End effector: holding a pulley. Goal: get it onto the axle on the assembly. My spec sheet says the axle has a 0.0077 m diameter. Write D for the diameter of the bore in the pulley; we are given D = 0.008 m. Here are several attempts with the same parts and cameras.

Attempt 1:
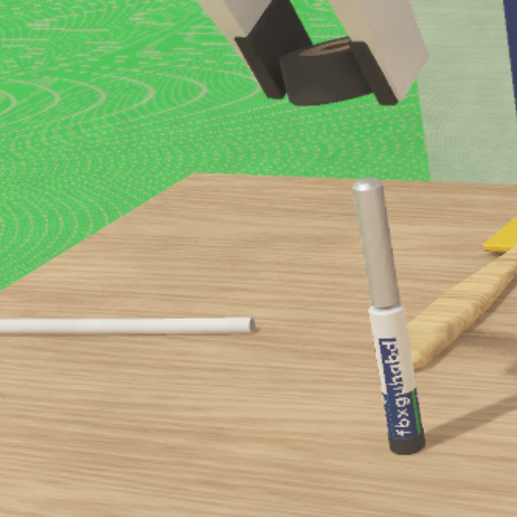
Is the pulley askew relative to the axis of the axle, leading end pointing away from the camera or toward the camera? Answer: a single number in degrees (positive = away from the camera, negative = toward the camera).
-6.4

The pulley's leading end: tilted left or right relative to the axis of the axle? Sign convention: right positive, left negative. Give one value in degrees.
4.4

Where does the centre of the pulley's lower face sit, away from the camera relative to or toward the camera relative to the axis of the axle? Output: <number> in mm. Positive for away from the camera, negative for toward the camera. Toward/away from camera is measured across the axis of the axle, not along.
-2
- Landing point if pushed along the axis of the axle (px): (360,184)
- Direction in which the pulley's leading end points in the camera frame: [0.21, 0.92, 0.33]

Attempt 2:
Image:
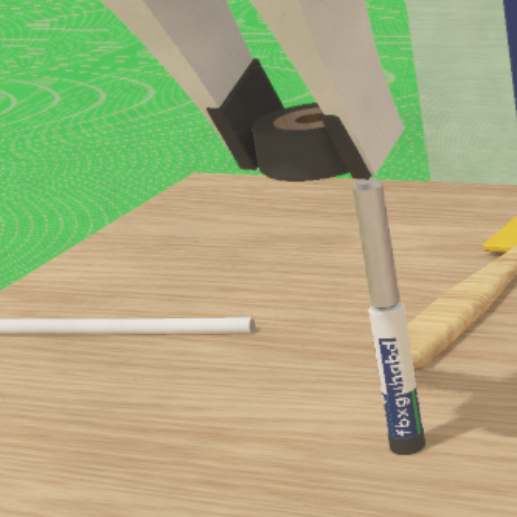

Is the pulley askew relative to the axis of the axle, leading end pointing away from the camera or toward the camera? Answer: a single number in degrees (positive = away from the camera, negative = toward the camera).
-0.6

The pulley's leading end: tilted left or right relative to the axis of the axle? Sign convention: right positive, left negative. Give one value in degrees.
-0.6

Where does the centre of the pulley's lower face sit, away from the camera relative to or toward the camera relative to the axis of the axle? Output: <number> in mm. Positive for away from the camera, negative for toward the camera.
-16
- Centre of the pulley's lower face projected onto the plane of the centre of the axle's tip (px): (325,208)
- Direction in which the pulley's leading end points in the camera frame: [0.11, 0.90, 0.42]

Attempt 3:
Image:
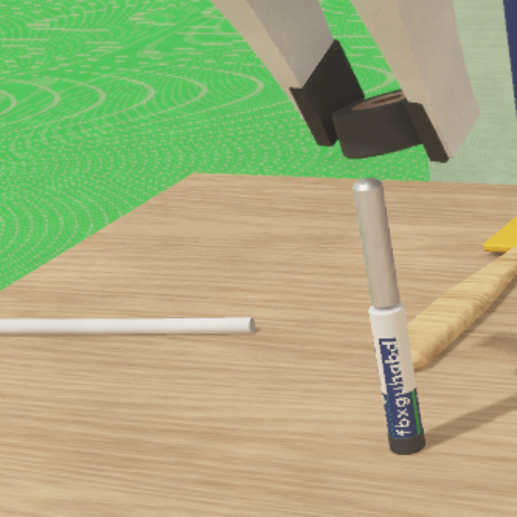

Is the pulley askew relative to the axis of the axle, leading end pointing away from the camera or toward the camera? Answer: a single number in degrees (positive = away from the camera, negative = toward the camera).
-8.6

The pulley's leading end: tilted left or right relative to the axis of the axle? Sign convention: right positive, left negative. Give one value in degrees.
6.9

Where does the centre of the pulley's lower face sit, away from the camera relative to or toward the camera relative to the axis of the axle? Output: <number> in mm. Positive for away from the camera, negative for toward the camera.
2
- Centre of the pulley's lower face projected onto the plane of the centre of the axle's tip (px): (402,172)
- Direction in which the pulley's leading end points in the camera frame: [0.25, 0.92, 0.29]

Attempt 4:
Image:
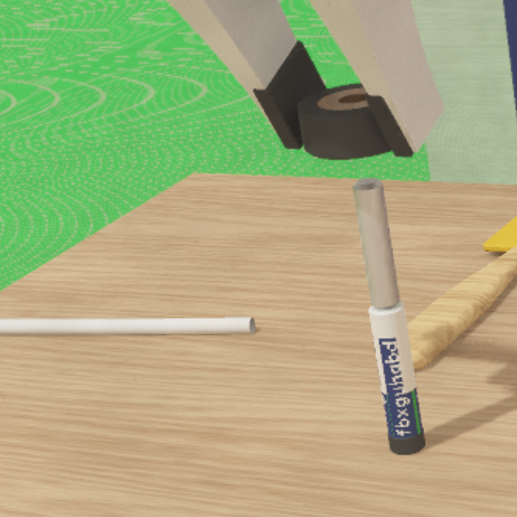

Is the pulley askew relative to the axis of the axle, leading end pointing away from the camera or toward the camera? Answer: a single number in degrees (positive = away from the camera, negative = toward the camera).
0.0

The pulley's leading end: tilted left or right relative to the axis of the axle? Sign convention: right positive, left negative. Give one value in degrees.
0.0

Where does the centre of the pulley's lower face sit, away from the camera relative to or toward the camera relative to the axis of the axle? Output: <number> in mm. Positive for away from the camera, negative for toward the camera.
0
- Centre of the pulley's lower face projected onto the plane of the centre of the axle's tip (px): (366,180)
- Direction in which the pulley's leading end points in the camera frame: [0.12, 0.89, 0.43]

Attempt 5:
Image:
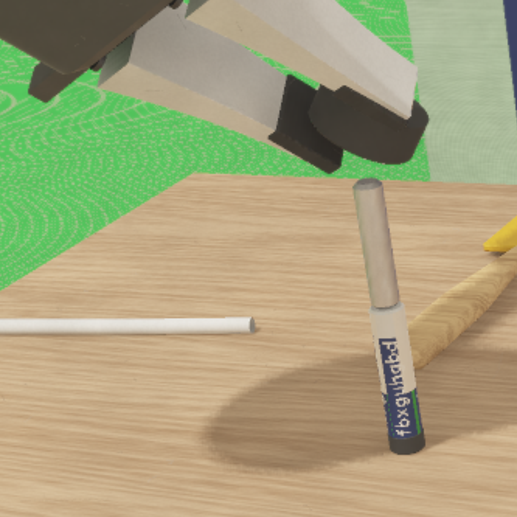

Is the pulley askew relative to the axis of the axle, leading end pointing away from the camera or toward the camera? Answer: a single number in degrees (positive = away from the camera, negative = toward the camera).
7.7

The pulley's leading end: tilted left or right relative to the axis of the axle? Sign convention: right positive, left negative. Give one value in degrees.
-30.9

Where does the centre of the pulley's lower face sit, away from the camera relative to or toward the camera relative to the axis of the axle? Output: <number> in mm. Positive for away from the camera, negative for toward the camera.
8
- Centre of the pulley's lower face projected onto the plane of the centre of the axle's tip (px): (365,171)
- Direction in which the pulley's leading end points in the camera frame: [-0.41, 0.79, 0.45]

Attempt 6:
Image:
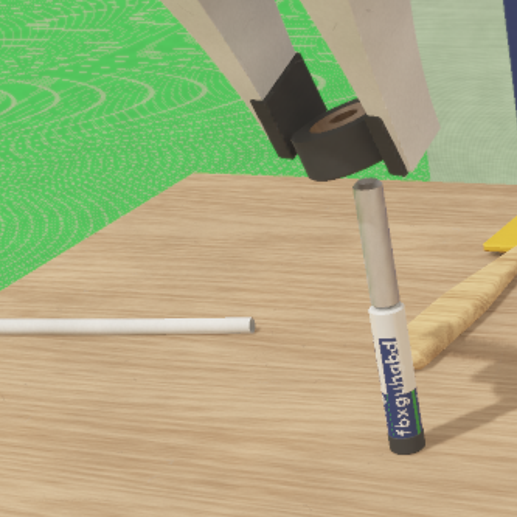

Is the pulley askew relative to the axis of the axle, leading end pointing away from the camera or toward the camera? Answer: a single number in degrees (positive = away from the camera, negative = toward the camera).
-3.0

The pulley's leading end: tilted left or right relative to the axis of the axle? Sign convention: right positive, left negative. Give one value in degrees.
15.0

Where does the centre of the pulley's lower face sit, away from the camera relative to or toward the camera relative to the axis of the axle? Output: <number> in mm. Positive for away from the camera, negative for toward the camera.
3
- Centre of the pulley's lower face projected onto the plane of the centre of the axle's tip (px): (364,177)
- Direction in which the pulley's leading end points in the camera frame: [0.38, 0.84, 0.38]

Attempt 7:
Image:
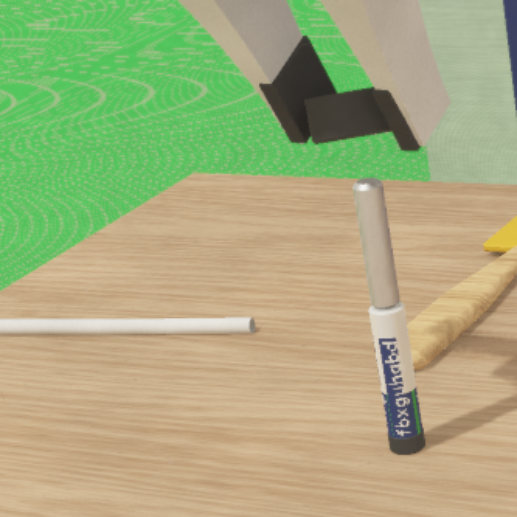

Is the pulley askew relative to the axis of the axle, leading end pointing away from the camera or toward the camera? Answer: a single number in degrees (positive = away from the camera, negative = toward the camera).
-16.7

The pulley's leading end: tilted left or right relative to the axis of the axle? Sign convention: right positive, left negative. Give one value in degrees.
1.2

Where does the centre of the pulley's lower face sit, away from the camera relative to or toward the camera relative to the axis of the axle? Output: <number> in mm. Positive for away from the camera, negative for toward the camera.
3
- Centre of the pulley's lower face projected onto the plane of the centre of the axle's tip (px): (374,176)
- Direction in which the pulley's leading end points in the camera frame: [0.17, 0.97, 0.16]

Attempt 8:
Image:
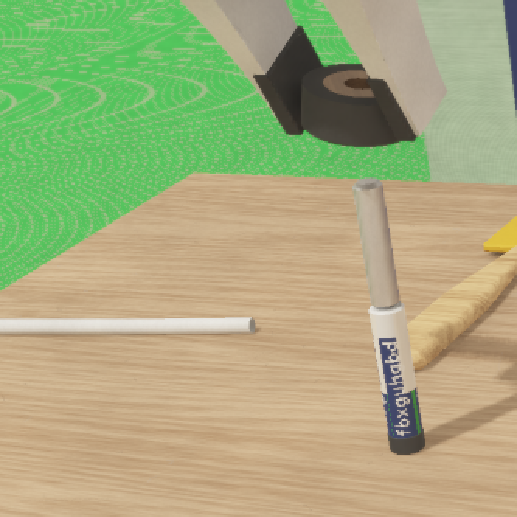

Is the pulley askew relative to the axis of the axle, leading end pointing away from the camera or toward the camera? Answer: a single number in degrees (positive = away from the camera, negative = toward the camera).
6.0

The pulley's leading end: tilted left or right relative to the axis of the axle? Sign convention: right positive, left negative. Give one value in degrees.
-10.5

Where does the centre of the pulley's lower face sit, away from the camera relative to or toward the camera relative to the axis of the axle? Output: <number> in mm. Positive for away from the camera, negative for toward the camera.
0
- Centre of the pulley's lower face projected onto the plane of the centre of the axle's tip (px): (366,180)
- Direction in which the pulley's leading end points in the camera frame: [-0.07, 0.86, 0.51]
